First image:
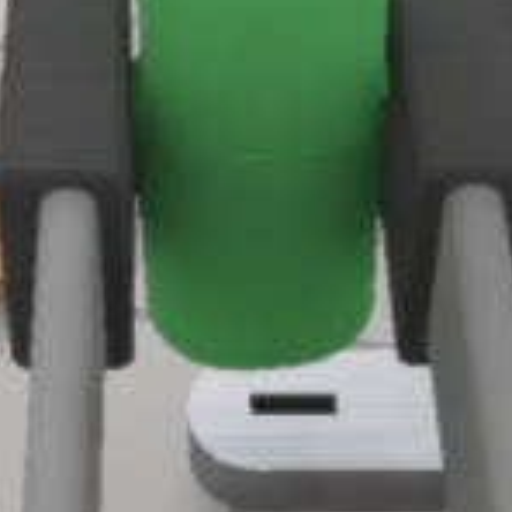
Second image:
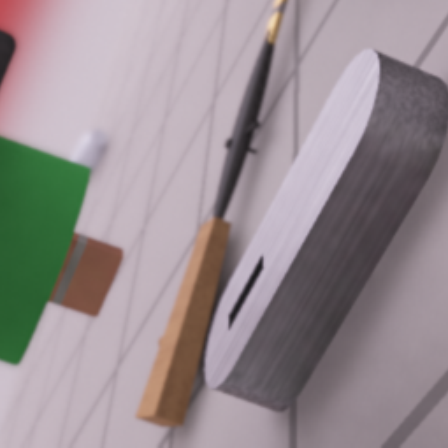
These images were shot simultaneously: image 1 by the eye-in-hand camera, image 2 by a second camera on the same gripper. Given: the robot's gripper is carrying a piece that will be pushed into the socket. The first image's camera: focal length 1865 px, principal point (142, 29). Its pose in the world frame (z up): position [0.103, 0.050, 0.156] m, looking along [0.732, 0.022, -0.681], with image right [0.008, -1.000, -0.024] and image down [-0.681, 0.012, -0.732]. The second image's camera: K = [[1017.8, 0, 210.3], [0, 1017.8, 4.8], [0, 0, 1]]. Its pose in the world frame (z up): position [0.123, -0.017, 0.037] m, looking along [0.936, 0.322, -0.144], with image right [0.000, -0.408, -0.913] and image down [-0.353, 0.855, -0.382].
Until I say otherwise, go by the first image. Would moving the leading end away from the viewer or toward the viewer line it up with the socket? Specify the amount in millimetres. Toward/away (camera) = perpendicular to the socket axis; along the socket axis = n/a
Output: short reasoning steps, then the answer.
The first image: leading end at (260, 333), socket at (293, 404)
The second image: leading end at (111, 284), socket at (245, 292)
Let g be the gap along the axis, d the offset away from the first image's camera, and s the offset to the right in the first image
s ≈ -3.4 mm
In the first image it looks 6.1 mm out along the axis: 0.58 g + 0.81 d + 0.01 s = 6.1
In the second image it looks 12.8 mm out along the axis: 0.96 g + 0.21 d - 0.17 s = 12.8
Solving: g = 13.1 mm, d = -1.8 mm
Answer: 1.8 mm away

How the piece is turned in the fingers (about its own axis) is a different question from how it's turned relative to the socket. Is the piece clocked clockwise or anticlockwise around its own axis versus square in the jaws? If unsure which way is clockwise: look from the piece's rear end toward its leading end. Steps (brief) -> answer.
Across its leading end, its midline runs from (219, 336) to (300, 329)
Square in the fingers, that would run from (219, 334) to (301, 332)
So it's rolled about 5° anticlockwise
Answer: Anticlockwise

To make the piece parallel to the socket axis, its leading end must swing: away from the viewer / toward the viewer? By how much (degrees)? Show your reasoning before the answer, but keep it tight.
If it were straight, the piece would be seen about 38° from end-on
It's seen about 38° from end-on
Its rear end leans 38 - 38 = 0°
Answer: 0°

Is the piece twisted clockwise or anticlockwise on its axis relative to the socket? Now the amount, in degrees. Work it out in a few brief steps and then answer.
Across its leading end, its midline runs from (219, 336) to (300, 329)
Matched to the socket, that would run from (219, 334) to (301, 332)
So it's rolled about 5° anticlockwise
Answer: 5° anticlockwise

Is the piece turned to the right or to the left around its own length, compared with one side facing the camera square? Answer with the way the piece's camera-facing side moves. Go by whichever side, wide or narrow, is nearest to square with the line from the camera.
Right

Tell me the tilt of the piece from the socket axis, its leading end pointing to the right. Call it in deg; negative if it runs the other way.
1
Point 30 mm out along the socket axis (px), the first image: (304, 194)
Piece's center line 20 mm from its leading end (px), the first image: (258, 184)
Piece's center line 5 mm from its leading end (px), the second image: (63, 267)
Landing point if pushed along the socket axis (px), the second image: (231, 328)
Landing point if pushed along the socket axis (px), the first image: (257, 418)

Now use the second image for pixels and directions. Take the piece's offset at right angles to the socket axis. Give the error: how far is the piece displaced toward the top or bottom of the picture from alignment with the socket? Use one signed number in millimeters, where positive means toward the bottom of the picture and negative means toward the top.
+3.8 mm

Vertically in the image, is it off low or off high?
Low
